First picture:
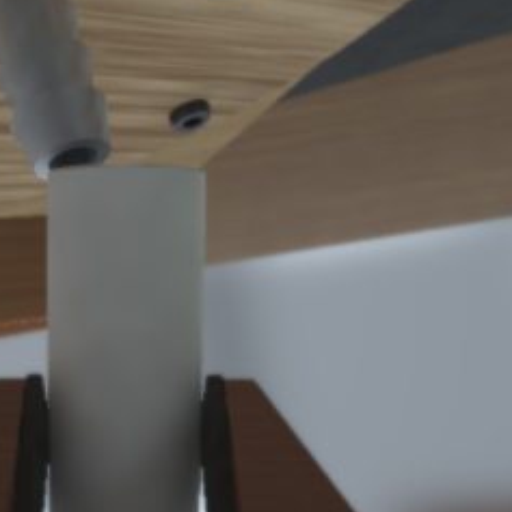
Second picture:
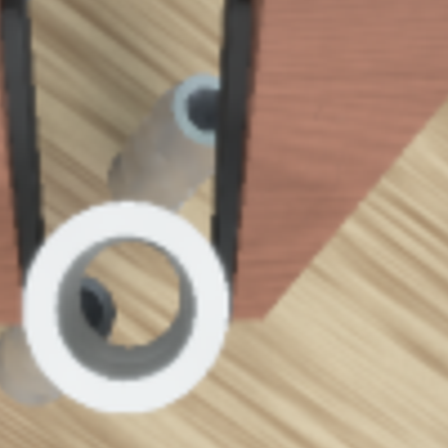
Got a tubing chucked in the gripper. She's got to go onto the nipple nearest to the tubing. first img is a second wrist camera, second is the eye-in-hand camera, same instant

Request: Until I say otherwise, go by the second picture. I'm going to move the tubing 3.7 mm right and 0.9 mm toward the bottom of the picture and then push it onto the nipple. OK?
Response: Not yet. That move goes the wrong way. Tilt the tubing's rear end 16° right and 19° toward the top of the picture, pivoting on its leading end. Shift the tubing 3.7 mm left and 0.9 mm toward the bottom of the picture. Then push it straight on.
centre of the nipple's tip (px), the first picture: (72, 160)
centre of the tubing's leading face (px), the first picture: (126, 171)
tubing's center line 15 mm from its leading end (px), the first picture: (124, 356)
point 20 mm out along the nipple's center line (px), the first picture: (146, 391)
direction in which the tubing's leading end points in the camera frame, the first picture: [0.00, -1.00, -0.10]
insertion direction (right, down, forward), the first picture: [-0.28, -0.93, 0.23]
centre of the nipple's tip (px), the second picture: (80, 310)
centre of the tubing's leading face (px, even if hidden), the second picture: (129, 294)
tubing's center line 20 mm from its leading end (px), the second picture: (128, 300)
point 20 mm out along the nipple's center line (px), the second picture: (149, 233)
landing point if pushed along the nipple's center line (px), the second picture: (120, 303)
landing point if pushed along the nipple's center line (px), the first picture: (116, 142)

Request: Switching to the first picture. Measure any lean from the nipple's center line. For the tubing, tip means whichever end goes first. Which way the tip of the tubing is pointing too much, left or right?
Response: It points too much to the right.

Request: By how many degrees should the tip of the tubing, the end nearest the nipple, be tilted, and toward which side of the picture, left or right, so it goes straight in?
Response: 18° to the left

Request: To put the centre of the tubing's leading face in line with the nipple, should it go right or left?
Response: left
